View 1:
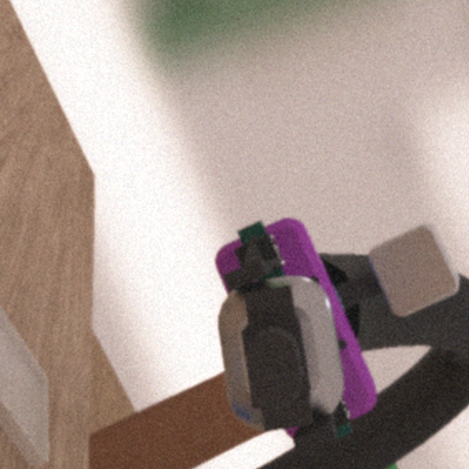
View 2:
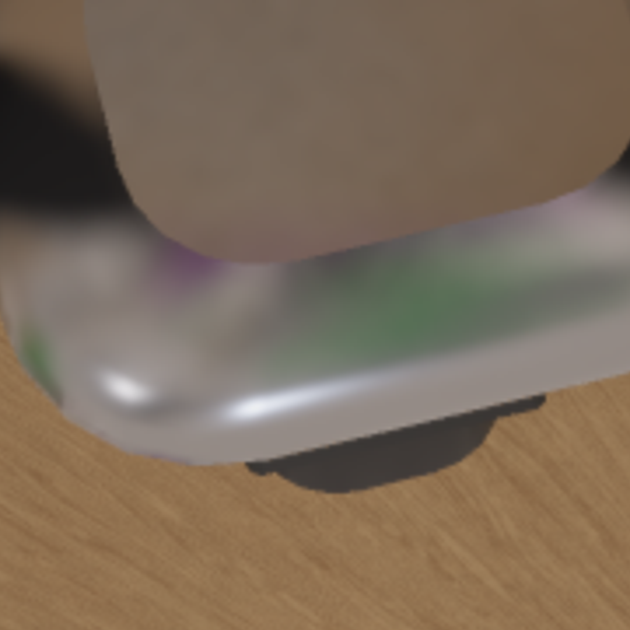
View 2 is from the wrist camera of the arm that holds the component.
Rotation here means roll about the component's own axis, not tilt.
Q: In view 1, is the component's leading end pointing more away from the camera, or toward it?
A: Toward
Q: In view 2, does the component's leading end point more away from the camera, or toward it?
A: Away
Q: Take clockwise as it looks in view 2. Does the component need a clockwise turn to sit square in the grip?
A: Yes
